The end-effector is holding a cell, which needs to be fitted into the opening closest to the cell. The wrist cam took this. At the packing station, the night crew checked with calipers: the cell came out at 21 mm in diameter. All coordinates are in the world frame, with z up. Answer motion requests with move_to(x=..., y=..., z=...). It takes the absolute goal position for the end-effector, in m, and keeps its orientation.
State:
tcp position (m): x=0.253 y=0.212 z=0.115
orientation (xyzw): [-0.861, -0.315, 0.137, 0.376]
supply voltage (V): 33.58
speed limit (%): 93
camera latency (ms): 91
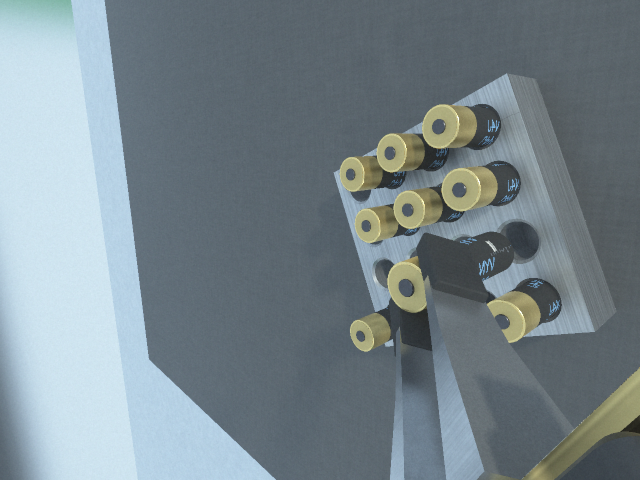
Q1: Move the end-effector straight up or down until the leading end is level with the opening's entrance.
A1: move_to(x=0.253, y=0.212, z=0.090)
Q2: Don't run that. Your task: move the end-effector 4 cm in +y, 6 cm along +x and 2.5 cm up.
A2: move_to(x=0.313, y=0.252, z=0.140)
